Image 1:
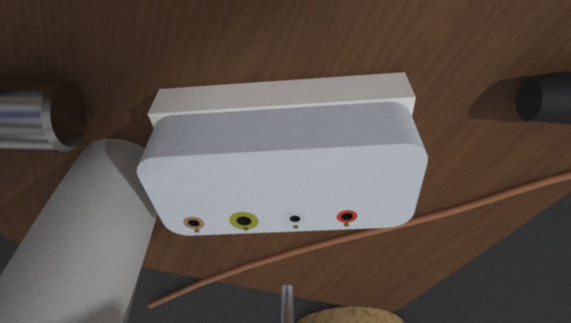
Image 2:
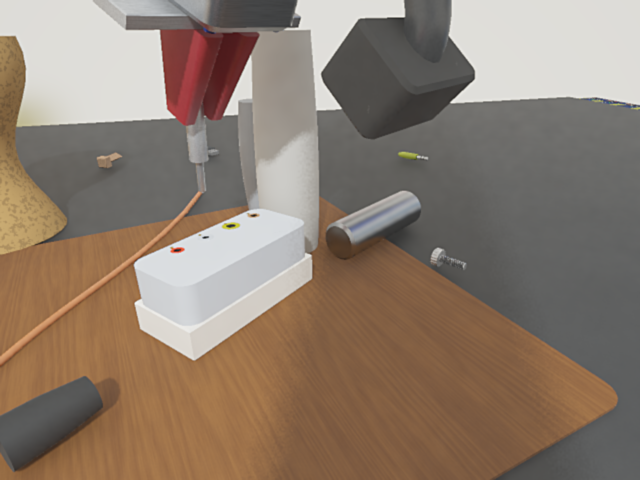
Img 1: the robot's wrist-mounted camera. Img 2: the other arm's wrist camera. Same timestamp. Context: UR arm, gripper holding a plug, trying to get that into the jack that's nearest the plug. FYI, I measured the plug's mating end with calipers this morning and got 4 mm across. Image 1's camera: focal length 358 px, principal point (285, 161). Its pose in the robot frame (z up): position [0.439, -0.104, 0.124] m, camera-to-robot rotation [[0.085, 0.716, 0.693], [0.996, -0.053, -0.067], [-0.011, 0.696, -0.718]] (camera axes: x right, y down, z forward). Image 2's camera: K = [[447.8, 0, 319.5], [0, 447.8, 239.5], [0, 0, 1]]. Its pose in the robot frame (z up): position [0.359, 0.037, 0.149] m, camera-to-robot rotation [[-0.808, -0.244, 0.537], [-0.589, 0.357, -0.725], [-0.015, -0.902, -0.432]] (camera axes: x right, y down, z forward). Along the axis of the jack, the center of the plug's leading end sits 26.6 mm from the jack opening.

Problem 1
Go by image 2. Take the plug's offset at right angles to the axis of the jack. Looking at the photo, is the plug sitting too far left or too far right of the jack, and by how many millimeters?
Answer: Too far right, 1.6 mm
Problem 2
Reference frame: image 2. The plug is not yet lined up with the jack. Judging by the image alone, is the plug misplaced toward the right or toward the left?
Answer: Toward the right
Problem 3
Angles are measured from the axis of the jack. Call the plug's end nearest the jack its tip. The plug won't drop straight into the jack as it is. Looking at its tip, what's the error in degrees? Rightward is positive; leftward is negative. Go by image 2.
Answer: -2°
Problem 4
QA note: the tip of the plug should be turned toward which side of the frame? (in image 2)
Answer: Right
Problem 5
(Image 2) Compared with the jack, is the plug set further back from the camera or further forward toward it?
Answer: Further back
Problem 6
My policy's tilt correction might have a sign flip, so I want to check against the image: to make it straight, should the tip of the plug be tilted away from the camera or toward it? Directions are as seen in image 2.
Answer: The tip should be tilted toward the camera.
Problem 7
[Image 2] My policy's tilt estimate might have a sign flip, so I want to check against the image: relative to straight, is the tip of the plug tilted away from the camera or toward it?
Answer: The tip is tilted away from the camera.
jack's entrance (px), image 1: (294, 218)
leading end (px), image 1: (287, 286)
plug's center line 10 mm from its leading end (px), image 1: (287, 316)
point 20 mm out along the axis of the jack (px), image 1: (295, 266)
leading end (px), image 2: (202, 191)
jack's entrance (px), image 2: (205, 237)
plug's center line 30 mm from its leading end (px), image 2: (196, 137)
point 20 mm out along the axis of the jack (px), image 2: (201, 204)
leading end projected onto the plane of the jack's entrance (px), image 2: (208, 235)
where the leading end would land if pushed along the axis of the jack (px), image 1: (287, 220)
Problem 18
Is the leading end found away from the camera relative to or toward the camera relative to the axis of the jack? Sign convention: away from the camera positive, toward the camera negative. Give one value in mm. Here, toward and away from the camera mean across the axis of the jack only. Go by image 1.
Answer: 1.2
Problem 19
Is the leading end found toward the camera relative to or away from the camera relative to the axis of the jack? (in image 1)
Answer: away
